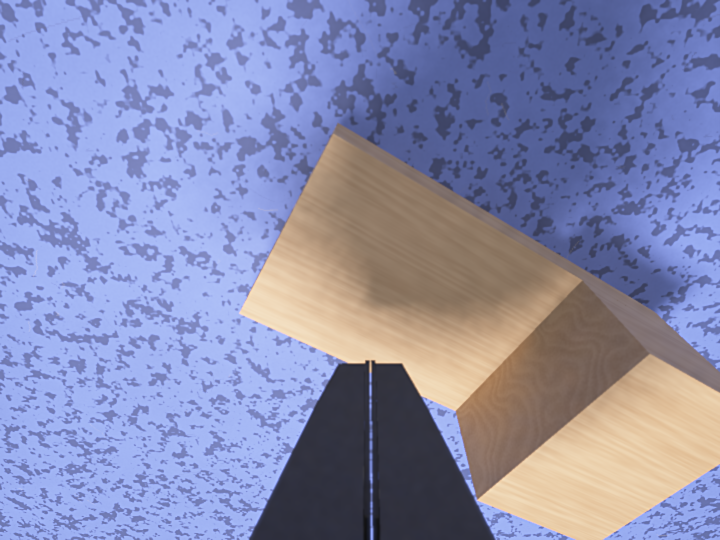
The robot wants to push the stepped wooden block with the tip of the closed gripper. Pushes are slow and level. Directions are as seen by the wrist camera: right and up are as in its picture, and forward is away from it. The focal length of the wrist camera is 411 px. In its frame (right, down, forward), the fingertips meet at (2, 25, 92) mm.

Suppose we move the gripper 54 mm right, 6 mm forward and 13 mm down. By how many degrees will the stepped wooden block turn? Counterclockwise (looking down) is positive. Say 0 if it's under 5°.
0

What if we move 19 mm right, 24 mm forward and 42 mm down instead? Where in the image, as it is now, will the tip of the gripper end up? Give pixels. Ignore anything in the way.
(434, 505)
